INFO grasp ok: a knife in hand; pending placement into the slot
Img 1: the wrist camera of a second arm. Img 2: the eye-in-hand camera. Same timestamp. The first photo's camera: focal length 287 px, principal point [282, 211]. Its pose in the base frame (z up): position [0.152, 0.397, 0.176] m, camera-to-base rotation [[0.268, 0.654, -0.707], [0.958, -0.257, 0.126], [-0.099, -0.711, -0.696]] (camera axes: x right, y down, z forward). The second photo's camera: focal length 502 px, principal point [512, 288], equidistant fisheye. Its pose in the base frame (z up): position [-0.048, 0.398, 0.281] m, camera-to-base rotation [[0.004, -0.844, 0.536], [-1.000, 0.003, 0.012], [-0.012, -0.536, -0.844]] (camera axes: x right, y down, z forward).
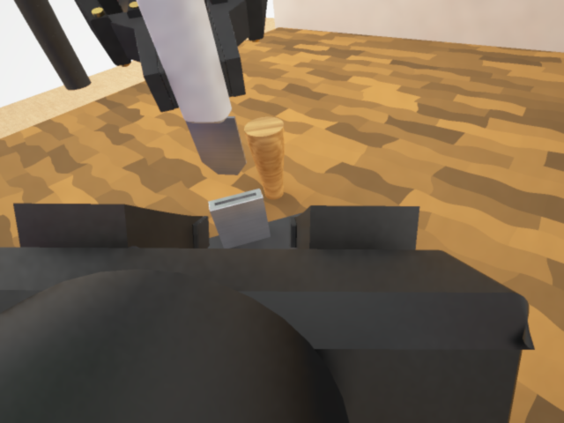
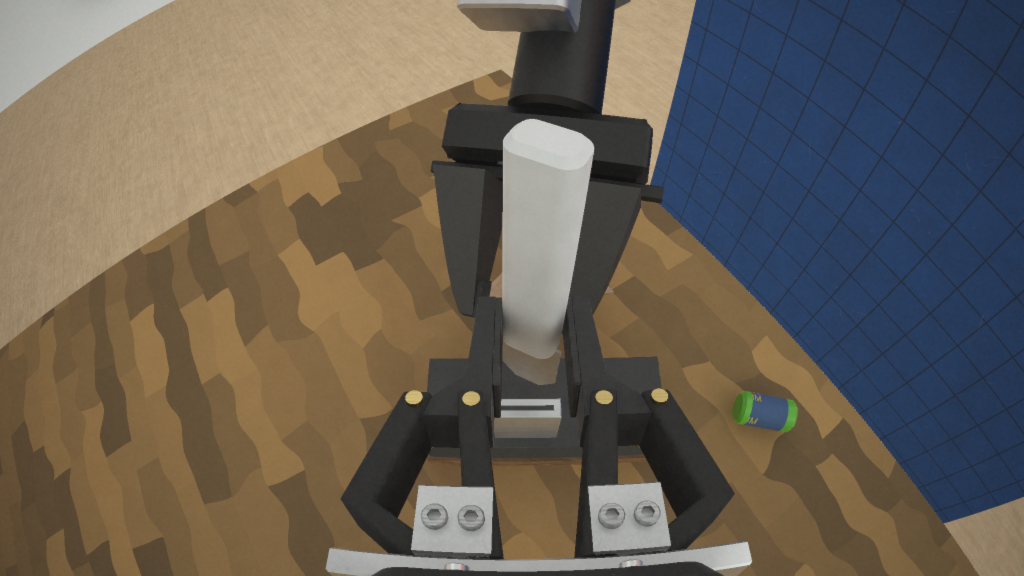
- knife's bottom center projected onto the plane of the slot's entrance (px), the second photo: [526, 397]
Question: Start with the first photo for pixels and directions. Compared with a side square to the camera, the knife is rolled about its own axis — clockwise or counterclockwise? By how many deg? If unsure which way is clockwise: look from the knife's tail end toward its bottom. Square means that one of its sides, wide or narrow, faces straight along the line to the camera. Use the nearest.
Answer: clockwise, 29°
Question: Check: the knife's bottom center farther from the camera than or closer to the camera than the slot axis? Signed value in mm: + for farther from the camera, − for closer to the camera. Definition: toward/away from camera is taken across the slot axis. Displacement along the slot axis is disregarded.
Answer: -5.2
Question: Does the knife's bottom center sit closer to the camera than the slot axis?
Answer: yes
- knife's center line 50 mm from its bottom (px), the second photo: [533, 312]
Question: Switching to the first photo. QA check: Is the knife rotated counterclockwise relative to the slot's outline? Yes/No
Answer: No
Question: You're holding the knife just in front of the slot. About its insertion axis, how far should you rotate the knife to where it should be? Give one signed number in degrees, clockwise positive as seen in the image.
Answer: -27°
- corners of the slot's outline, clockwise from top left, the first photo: [214, 203], [255, 192], [256, 195], [214, 205]
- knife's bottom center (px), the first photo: [227, 174]
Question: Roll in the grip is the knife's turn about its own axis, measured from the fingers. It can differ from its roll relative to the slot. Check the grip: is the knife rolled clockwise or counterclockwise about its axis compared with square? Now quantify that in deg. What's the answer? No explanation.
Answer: clockwise, 27°
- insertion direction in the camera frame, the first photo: [0.10, 0.71, 0.70]
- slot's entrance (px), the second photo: [526, 407]
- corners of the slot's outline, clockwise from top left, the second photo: [499, 405], [554, 405], [554, 410], [499, 410]
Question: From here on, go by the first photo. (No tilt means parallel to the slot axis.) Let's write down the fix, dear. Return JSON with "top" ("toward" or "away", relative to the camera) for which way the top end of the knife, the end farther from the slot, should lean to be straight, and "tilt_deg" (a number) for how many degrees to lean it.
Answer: {"top": "away", "tilt_deg": 4}
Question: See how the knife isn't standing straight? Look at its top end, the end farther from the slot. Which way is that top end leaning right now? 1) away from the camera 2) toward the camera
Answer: 2
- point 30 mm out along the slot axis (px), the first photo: [222, 154]
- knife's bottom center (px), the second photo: [527, 379]
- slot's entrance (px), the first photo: [235, 199]
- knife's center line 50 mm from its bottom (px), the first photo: [195, 75]
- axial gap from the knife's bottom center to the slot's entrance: 21.4 mm
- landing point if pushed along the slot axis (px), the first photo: [236, 204]
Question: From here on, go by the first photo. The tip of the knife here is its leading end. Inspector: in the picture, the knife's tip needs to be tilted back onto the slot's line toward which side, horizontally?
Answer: Left
